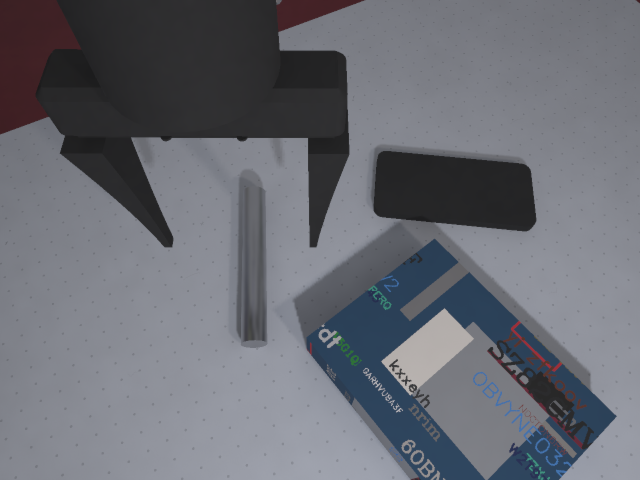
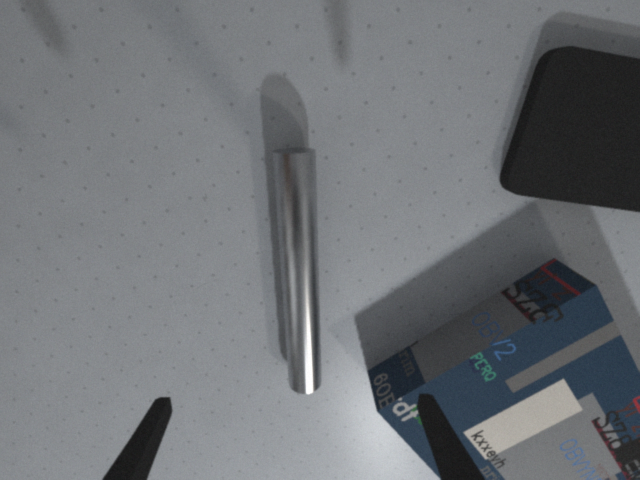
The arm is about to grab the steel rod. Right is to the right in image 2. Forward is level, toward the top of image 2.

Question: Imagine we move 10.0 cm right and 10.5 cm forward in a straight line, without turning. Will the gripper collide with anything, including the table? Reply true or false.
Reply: false
